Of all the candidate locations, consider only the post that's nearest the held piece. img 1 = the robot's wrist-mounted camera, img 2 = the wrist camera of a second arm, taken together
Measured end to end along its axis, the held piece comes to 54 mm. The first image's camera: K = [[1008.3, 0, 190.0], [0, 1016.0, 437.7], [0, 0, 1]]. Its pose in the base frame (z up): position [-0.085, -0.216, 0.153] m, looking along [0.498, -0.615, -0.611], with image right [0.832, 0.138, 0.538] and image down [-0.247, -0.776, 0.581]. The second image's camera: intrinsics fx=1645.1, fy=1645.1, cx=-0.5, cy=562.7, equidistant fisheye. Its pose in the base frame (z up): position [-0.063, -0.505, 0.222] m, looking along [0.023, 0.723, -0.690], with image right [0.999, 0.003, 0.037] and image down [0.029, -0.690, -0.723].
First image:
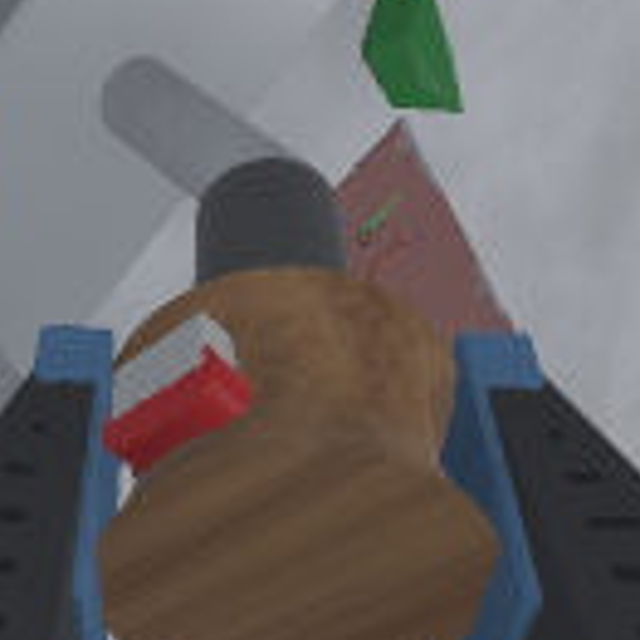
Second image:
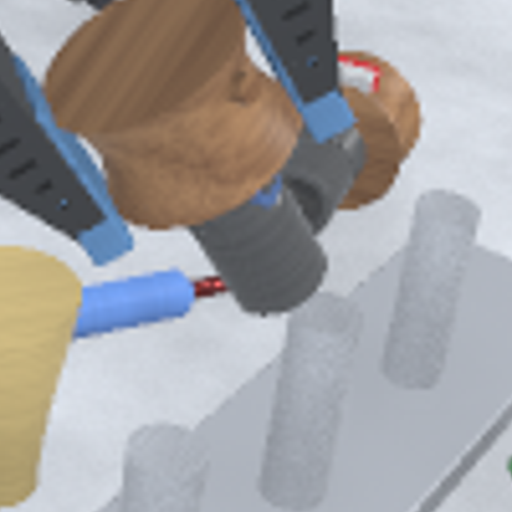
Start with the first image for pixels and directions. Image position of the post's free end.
x=293, y=215

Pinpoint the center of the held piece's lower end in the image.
x=267, y=221

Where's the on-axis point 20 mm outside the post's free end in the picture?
x=395, y=291

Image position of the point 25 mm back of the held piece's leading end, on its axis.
x=277, y=360

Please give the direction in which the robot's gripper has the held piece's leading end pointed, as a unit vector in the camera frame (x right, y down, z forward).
[0.01, -0.72, 0.69]

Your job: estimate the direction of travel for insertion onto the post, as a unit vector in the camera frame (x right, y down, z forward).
[-0.54, -0.58, 0.61]

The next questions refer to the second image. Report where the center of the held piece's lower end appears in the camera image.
x=280, y=277

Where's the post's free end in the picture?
x=326, y=312

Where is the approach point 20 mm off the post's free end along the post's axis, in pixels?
x=345, y=214

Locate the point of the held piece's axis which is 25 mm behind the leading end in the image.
x=220, y=179

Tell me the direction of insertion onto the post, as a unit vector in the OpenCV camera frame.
[-0.04, 0.72, 0.69]

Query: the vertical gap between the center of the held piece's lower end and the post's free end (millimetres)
4.8 mm

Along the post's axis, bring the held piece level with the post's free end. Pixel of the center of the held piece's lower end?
x=276, y=300

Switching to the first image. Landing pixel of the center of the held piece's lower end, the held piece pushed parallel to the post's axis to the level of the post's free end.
x=245, y=204

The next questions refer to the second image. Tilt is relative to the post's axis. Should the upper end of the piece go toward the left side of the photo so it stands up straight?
No

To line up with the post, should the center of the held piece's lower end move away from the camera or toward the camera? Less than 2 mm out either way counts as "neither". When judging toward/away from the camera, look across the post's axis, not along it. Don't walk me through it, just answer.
neither

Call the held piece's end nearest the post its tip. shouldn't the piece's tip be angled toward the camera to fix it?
yes

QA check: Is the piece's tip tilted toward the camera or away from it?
The tip is tilted 17° away from the camera.
